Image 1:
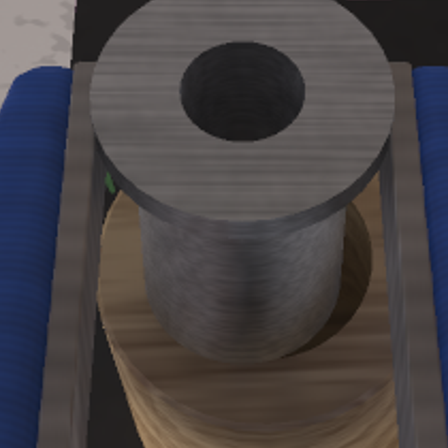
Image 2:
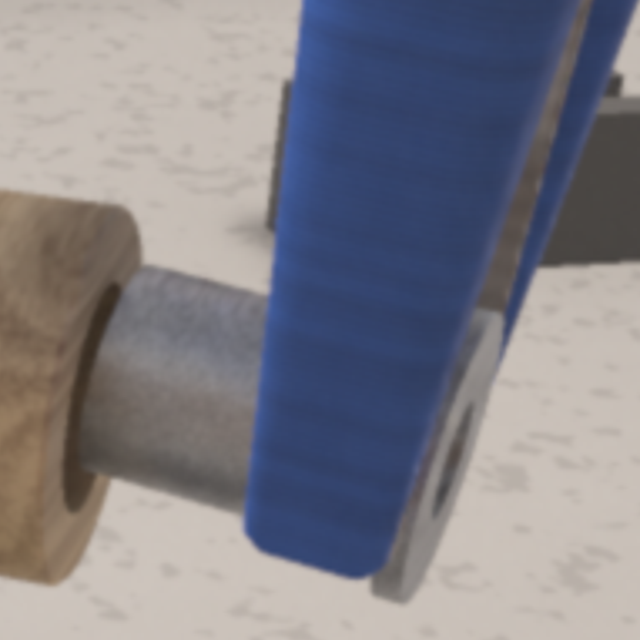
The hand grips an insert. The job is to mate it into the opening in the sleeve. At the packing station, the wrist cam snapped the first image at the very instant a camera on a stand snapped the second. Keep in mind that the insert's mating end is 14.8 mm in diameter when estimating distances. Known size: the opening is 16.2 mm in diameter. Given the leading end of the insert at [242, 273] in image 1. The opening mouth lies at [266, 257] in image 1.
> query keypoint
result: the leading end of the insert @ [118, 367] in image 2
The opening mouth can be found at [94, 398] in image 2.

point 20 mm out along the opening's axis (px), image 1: [249, 121]
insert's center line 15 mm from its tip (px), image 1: [242, 156]
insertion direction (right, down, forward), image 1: [0.07, 0.64, 0.76]
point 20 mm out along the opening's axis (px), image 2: [400, 448]
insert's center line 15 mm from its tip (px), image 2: [338, 429]
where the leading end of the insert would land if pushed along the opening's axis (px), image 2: [103, 365]
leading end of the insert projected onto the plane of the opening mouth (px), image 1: [243, 279]

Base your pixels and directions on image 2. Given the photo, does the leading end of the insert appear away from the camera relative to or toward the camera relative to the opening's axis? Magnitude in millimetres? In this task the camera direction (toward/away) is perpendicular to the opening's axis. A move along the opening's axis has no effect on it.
away, 0.9 mm

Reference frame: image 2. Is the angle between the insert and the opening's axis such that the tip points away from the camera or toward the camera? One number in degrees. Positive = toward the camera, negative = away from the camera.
-1

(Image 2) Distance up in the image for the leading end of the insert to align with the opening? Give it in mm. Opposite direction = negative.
-2.3

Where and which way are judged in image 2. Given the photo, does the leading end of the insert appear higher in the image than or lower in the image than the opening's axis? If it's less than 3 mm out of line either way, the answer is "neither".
neither

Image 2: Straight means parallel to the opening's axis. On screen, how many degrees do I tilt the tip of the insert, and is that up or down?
7°, down

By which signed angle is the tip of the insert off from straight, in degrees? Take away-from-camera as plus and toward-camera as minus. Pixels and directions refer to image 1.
-5°

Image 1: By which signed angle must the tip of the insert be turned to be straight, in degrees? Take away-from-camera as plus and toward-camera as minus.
+5°

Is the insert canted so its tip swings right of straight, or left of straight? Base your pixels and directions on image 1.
Left
